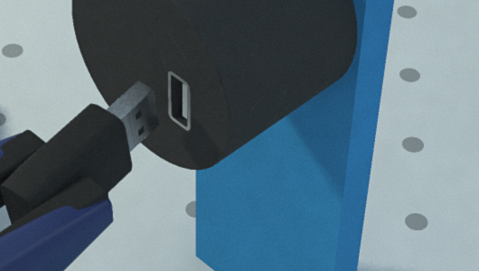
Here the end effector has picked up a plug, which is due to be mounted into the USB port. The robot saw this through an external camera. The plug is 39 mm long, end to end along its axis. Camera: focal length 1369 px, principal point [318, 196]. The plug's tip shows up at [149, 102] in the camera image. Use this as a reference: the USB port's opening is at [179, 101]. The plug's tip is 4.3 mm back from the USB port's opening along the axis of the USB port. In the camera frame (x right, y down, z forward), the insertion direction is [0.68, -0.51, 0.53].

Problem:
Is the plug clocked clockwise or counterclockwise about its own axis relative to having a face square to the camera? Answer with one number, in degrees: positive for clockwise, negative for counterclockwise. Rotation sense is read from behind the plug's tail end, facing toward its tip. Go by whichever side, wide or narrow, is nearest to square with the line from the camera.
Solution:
-34

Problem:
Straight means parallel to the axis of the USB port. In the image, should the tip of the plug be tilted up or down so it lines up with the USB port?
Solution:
down

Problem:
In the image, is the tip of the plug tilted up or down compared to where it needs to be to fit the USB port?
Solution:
up

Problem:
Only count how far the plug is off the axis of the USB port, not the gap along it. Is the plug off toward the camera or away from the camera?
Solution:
away from the camera

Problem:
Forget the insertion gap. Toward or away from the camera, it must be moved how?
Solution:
Toward the camera

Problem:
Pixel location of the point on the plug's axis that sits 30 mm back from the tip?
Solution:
[54, 189]

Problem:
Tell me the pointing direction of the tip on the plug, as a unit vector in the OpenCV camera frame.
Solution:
[0.60, -0.64, 0.49]

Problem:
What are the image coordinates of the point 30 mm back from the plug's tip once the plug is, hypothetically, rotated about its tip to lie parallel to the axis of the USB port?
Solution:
[41, 170]

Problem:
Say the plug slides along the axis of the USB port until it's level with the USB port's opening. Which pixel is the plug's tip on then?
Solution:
[163, 93]
